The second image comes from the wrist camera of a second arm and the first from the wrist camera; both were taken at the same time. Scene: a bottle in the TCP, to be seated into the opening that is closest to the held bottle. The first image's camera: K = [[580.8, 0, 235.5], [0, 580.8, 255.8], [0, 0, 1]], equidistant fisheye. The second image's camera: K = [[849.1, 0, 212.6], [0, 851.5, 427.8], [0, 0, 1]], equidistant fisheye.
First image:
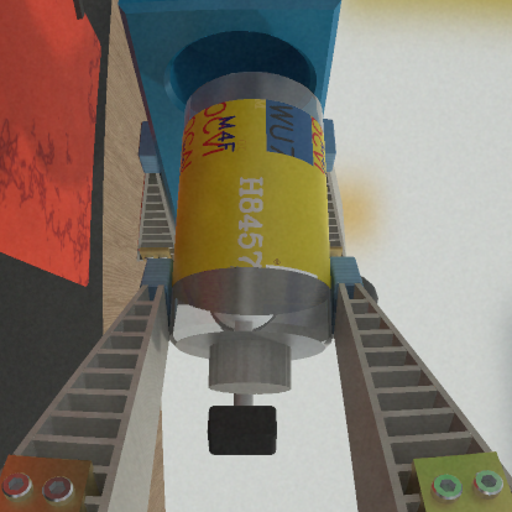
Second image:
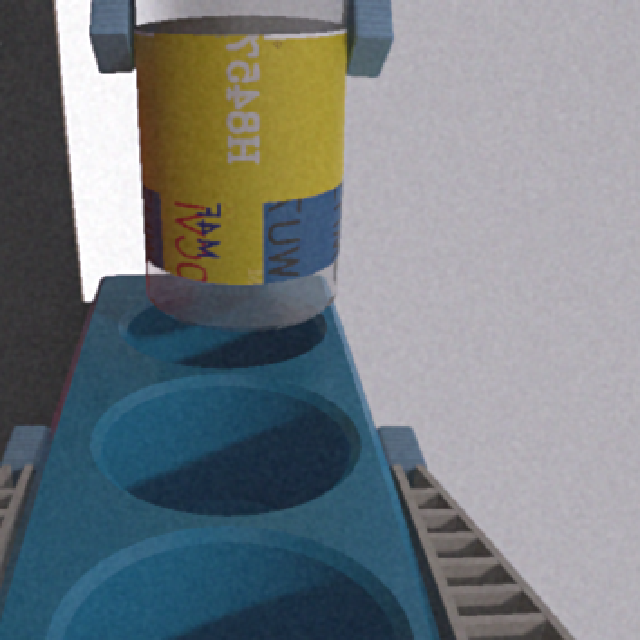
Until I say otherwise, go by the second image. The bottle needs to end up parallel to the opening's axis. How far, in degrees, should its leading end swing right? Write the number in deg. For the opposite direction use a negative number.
-1
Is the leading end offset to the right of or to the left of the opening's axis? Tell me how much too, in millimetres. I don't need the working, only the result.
Right, 5 mm
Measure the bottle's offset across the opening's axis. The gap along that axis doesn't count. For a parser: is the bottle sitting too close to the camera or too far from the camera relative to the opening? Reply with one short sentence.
It is too close to the camera.
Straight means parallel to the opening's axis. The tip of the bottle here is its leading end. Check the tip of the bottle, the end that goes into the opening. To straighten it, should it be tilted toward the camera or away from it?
Toward the camera
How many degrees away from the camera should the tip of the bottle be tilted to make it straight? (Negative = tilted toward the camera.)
-2°
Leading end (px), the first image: (253, 110)
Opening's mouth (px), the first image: (240, 84)
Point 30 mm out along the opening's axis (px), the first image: (239, 154)
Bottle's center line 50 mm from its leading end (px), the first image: (252, 241)
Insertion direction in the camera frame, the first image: [0.01, -0.92, 0.39]
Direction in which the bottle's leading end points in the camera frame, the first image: [0.02, -0.93, 0.36]
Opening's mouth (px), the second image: (223, 322)
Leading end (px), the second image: (242, 293)
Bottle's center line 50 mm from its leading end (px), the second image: (240, 97)
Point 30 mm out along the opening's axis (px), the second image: (223, 211)
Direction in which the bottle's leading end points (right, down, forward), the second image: [0.02, 0.84, 0.54]
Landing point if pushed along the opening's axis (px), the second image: (241, 327)
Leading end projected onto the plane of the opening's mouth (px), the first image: (253, 90)
